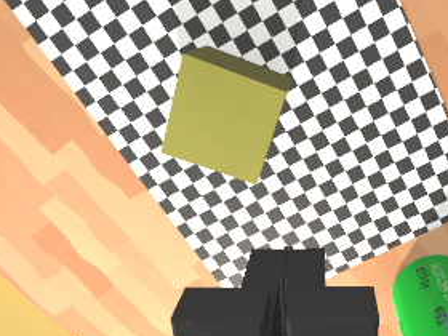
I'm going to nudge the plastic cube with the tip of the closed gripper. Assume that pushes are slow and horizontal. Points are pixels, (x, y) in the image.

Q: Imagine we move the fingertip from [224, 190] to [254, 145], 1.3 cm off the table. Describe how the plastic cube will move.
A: It slides, and turns counterclockwise by about 20° (seen from above).
